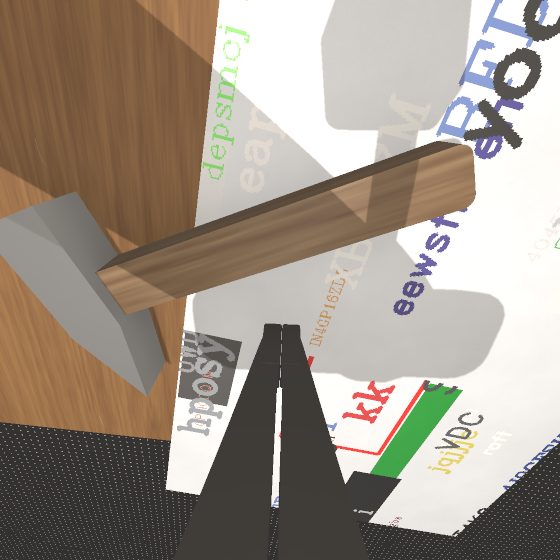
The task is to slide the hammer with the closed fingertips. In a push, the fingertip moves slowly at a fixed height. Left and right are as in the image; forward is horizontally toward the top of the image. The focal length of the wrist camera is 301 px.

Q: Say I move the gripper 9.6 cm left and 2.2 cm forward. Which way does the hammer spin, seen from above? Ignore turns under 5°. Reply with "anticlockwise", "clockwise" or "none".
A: none

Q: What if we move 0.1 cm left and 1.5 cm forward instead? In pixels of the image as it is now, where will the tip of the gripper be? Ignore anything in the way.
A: (280, 313)
